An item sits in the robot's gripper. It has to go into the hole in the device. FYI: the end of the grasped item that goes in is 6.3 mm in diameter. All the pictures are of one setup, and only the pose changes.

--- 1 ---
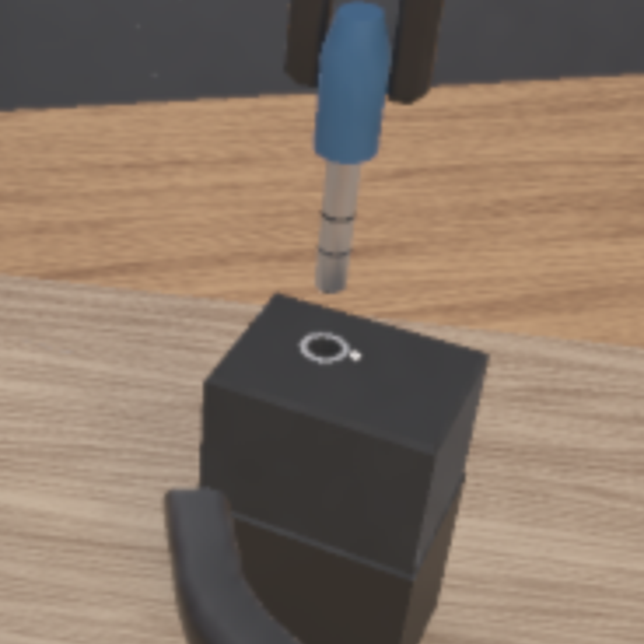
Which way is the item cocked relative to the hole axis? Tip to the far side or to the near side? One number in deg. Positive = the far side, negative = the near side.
1.2
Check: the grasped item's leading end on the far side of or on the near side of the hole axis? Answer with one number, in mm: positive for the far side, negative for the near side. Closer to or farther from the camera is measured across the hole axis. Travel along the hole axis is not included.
6.1
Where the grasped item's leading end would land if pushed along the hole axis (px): [325, 329]

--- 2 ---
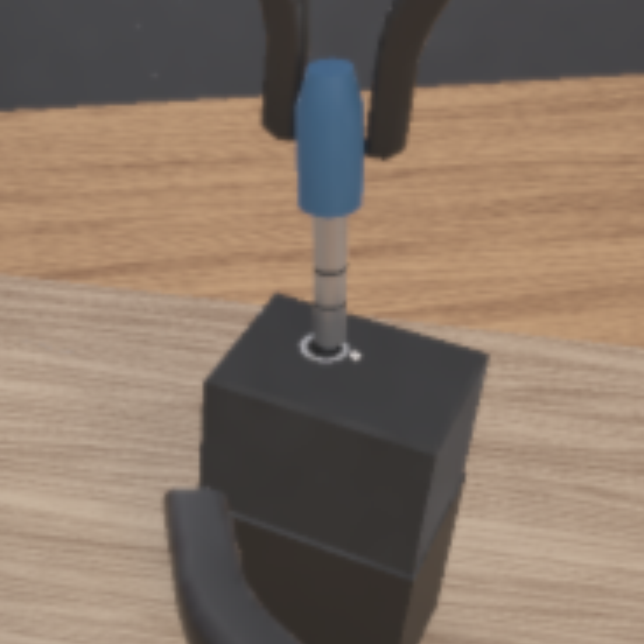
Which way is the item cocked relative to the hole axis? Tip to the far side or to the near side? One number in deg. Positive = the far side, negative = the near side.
-1.0
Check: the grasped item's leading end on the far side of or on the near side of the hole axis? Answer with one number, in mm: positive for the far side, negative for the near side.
-0.7
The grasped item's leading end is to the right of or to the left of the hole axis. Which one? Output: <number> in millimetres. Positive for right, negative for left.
1.0
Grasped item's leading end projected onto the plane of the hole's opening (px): [328, 350]

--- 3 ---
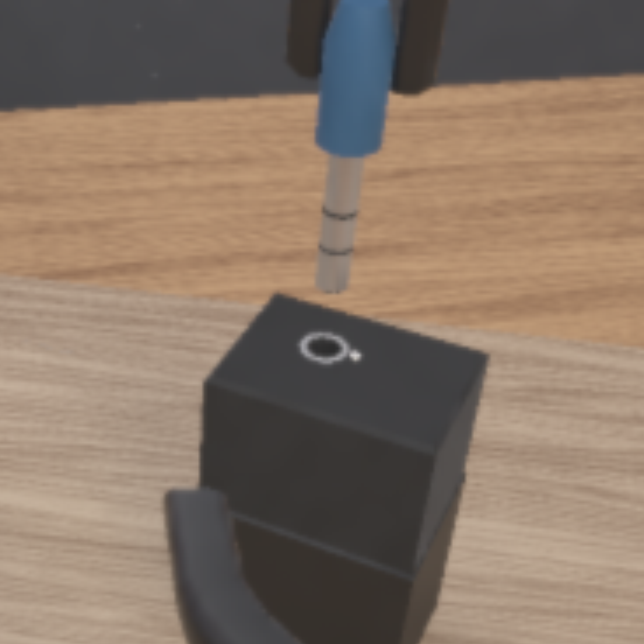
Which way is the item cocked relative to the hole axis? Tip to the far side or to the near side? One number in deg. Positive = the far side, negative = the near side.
0.0
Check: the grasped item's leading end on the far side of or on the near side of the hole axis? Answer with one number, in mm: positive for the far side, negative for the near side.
0.0
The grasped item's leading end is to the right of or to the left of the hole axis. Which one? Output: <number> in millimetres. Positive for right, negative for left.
0.0
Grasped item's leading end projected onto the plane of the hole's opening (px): [324, 347]

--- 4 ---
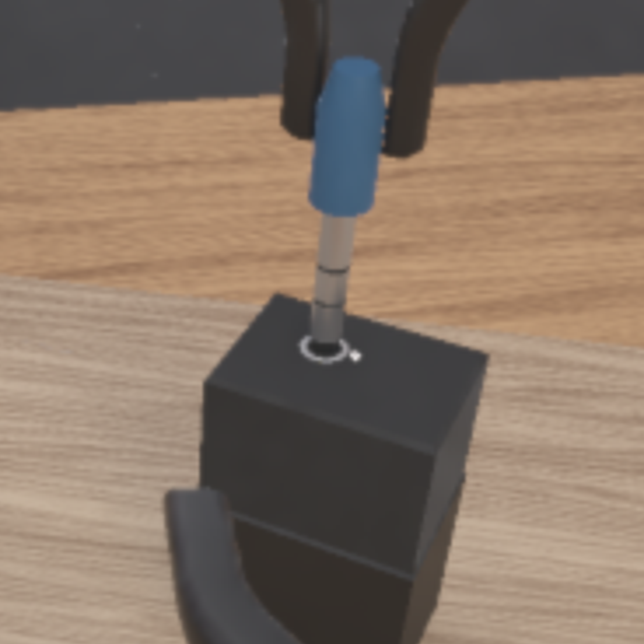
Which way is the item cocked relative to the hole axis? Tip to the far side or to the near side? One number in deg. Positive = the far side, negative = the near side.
0.0
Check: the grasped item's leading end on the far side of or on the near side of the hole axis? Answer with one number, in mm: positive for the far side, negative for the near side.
-0.3
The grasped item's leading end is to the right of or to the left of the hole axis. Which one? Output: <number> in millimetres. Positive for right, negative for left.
-0.1
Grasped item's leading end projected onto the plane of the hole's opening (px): [323, 348]

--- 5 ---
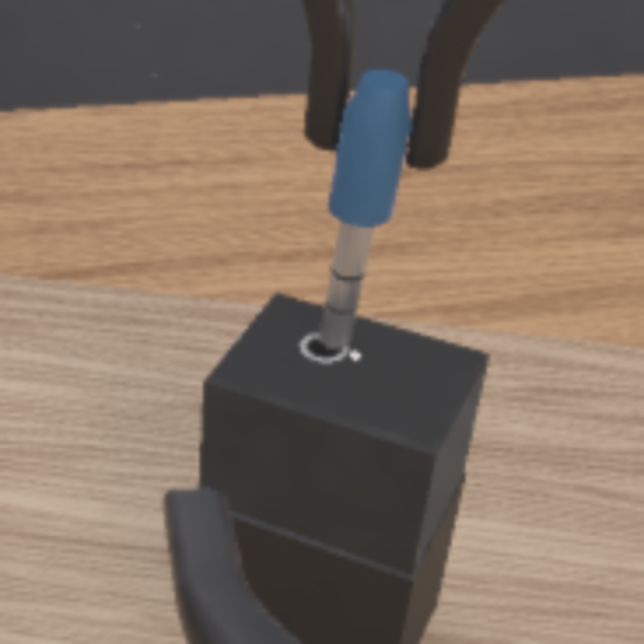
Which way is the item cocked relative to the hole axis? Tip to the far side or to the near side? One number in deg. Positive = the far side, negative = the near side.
1.0
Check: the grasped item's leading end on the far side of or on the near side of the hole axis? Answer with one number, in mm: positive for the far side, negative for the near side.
1.7
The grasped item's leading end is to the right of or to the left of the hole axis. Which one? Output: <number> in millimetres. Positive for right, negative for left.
1.8
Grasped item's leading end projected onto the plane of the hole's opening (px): [333, 343]

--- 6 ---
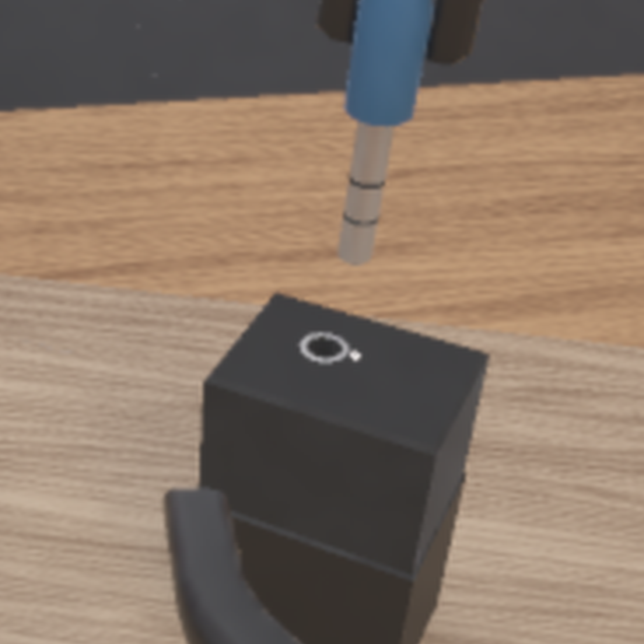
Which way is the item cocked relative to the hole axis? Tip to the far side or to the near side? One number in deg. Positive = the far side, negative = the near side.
2.5
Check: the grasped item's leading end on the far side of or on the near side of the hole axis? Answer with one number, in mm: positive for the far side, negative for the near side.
-1.5
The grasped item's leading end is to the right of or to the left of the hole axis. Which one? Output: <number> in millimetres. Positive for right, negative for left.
3.4
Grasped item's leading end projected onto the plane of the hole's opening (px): [341, 353]

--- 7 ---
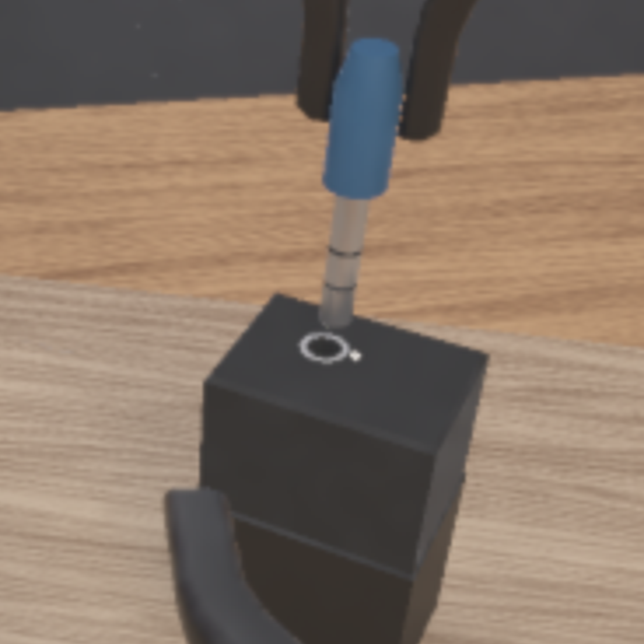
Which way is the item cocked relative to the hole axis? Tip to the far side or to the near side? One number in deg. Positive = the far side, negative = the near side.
0.4
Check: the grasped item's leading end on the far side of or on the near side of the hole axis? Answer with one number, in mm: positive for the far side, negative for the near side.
0.8
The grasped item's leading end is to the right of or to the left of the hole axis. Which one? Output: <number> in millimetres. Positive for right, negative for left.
1.4
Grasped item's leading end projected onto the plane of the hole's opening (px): [331, 345]

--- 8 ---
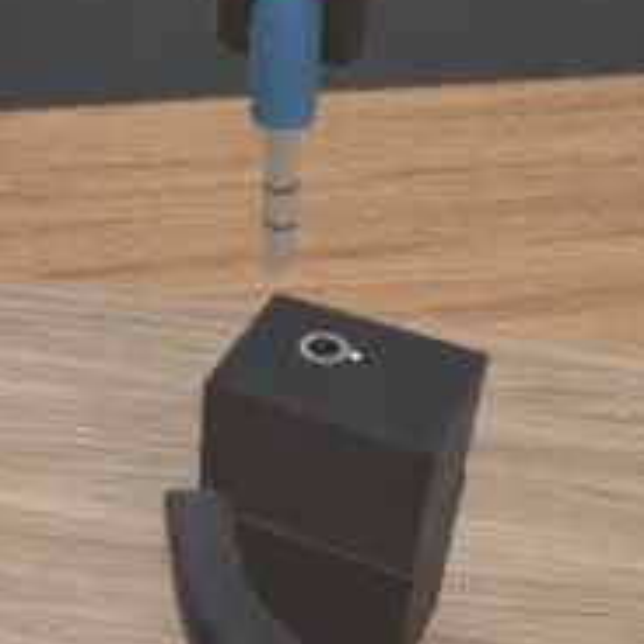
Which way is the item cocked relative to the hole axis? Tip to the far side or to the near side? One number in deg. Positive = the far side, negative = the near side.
-0.7
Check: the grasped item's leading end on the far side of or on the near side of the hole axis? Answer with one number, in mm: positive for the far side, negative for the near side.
1.9
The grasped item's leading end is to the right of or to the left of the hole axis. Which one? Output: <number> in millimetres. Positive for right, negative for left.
-10.3
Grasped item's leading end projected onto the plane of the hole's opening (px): [271, 336]
